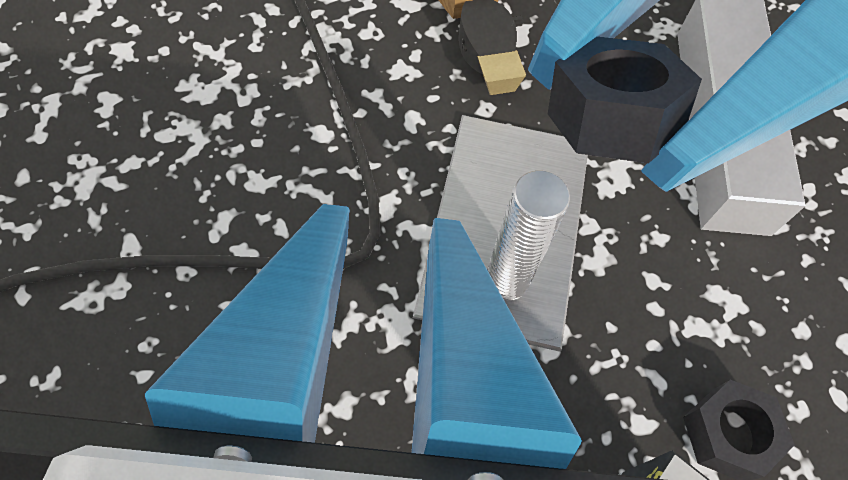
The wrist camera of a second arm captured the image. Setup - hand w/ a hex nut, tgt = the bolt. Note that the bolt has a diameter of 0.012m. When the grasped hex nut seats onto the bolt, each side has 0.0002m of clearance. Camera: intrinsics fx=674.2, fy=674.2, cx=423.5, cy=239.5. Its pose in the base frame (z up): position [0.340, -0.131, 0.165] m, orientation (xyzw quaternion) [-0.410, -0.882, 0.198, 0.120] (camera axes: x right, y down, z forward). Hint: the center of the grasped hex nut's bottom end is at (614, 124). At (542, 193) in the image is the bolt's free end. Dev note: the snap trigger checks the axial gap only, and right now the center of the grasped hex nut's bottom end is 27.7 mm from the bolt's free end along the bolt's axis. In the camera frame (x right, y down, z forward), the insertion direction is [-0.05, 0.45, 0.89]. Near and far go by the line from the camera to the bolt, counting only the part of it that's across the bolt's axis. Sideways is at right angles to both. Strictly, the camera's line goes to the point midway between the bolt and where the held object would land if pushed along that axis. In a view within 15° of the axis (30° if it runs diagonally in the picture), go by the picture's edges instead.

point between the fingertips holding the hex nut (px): (603, 116)
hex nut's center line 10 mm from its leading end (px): (627, 71)
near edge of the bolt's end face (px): (532, 215)
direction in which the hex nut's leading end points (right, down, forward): [0.00, 0.71, 0.71]
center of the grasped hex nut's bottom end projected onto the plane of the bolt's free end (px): (573, 206)
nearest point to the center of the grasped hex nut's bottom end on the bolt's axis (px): (576, 109)
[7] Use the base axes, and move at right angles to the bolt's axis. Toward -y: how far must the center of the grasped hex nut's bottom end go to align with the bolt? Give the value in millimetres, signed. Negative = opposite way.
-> 7
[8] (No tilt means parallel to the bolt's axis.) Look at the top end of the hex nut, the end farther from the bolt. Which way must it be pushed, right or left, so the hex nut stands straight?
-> Right
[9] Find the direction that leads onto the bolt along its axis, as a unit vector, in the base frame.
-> [0.00, 0.00, -1.00]
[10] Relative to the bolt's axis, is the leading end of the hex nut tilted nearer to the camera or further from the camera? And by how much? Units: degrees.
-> 16° nearer
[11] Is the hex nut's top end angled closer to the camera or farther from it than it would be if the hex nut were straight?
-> It's angled farther from the camera.
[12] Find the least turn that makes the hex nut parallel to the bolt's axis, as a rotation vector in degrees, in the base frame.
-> [-14, 12, 0]
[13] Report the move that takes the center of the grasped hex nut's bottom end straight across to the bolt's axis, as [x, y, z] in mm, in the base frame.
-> [1.6, -6.5, 0.0]
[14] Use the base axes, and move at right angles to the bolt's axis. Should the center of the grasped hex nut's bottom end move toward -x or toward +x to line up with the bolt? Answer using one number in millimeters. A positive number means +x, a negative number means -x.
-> 2
